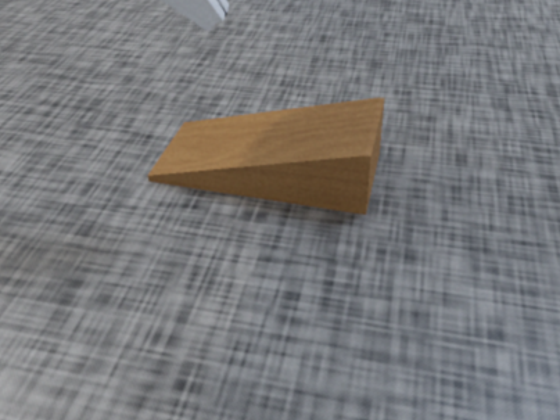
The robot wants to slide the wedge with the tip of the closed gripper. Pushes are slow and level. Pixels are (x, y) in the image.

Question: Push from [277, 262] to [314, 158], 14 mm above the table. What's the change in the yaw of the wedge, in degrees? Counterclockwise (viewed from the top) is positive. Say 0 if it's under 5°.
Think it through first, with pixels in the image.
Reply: In the image, it goes mostly up.
The center of mass is at [293, 152]. Projected to the push's height, it's at [293, 141].
The push's line passes right of the center of mass.
Pushing up, right of the center of mass, turns it counterclockwise.
Answer: 8
